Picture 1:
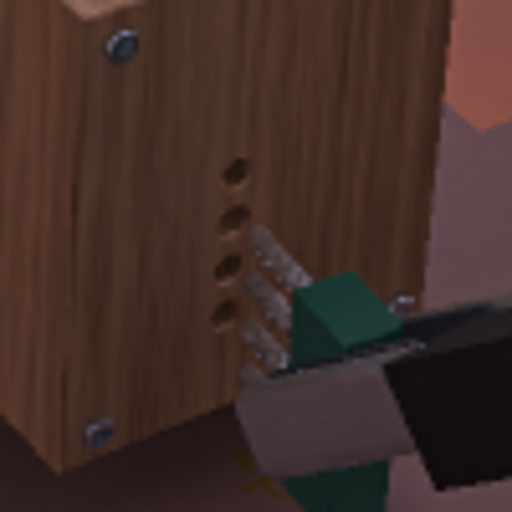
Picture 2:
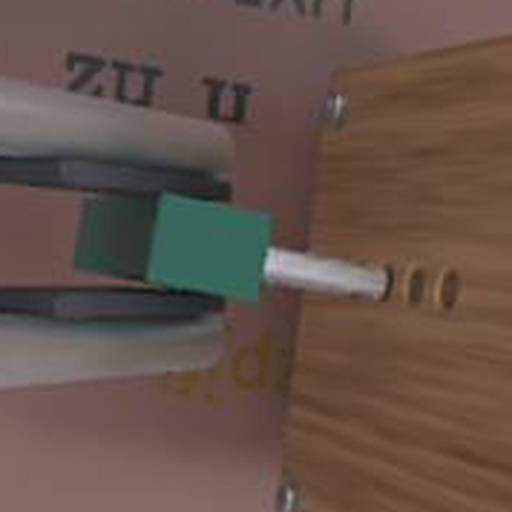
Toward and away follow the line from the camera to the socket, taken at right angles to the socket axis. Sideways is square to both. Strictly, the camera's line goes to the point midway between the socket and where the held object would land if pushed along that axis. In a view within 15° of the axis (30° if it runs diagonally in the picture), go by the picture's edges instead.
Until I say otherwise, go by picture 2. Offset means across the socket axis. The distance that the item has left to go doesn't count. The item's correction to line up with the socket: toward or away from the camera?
Toward
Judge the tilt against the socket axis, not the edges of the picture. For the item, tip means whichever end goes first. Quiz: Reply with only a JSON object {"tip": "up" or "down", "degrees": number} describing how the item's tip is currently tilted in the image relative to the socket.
{"tip": "down", "degrees": 4}
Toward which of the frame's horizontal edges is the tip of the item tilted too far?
Toward the bottom edge
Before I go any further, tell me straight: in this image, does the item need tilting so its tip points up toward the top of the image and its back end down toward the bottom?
Yes
